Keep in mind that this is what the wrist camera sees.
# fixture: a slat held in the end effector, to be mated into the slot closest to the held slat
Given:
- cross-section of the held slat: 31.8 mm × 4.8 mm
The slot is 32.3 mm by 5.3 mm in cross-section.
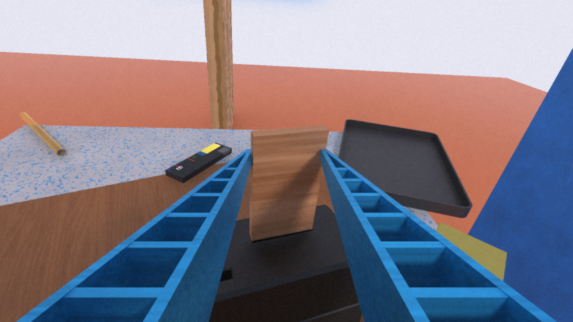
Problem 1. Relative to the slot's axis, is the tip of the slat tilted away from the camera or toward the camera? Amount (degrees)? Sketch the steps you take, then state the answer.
If it were straight, the slat would be seen about 50° from end-on
It's seen about 44° from end-on
Its back end leans 50 - 44 = 6° toward the camera, so its tip points away from the camera
Final answer: Away, 6 degrees

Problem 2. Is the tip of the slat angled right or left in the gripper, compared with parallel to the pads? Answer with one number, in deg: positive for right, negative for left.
-5

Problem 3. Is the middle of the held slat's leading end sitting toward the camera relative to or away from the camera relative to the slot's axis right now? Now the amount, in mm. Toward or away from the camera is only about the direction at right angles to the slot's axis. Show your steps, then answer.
Tip at (281, 231), slot at (282, 232)
Gap along the axis ≈ 2.9 mm
Pushed straight in, it lands at (281, 236)
Its miss has a component of 3.8 px toward the camera
Scale that way ≈ 1.3 px/mm
Offset = 3.8 / 1.3 = 2.9 mm
Final answer: Toward, 2.9 mm

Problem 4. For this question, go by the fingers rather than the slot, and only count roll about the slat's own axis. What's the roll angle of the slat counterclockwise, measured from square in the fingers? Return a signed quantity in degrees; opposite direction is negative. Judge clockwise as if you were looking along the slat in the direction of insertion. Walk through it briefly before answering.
Across its tip, its midline runs from (250, 237) to (310, 226)
Square in the fingers, that would run from (249, 229) to (312, 233)
So it's rolled about 19° counterclockwise
Final answer: 19
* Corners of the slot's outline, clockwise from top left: (250, 235), (308, 223), (312, 229), (252, 242)
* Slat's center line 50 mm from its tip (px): (289, 144)
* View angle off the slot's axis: 50 degrees
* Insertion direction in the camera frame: [-0.04, 0.90, 0.44]
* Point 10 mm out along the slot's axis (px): (282, 216)
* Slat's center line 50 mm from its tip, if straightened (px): (285, 139)
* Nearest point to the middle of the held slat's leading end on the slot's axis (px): (282, 227)
